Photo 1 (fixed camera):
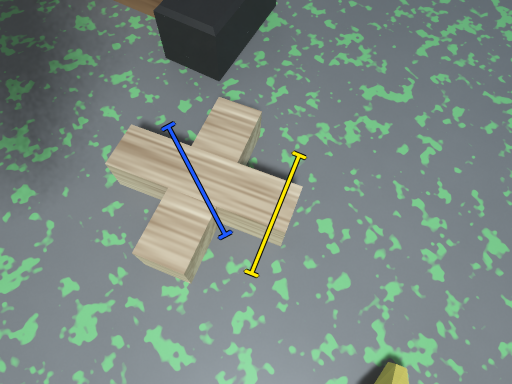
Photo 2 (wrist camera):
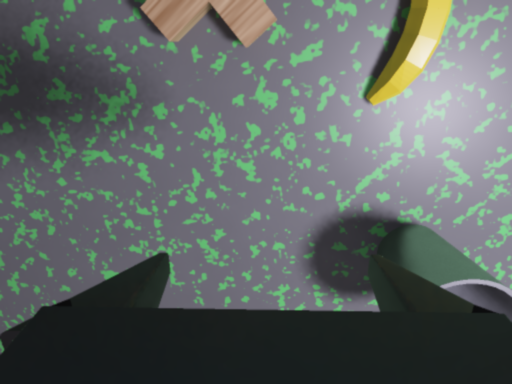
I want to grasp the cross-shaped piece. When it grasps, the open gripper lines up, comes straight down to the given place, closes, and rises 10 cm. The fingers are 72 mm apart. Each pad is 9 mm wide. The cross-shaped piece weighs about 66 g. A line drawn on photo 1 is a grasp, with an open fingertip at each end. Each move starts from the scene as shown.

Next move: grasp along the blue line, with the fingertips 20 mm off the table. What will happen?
It's held firmly, and lifts cleanly.

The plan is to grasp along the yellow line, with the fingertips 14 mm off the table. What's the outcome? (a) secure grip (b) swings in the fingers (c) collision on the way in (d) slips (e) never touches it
a
